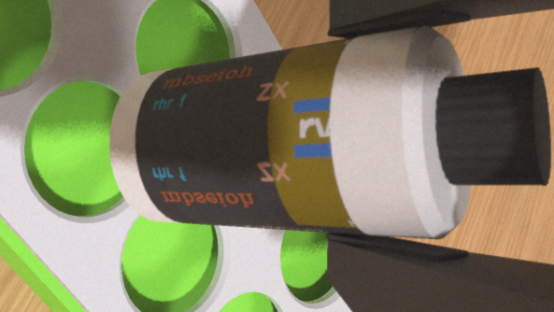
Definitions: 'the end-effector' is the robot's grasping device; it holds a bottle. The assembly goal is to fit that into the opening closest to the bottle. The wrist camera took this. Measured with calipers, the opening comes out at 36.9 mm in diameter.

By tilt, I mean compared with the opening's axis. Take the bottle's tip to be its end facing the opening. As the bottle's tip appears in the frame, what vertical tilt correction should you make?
Tip tilted up

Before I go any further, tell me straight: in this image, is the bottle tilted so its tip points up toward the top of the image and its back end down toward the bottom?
No

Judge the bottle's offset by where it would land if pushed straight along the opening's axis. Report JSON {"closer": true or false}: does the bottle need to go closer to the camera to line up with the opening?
{"closer": true}

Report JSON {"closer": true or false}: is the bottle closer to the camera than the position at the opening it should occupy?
{"closer": false}

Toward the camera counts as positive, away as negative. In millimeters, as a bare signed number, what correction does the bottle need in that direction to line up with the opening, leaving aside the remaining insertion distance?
3.9

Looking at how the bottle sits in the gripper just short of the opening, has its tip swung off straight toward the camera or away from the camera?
Its tip has swung 17° toward the camera.

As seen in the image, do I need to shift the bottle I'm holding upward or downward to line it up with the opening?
downward

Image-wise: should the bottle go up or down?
Down

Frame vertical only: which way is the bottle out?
Toward the top
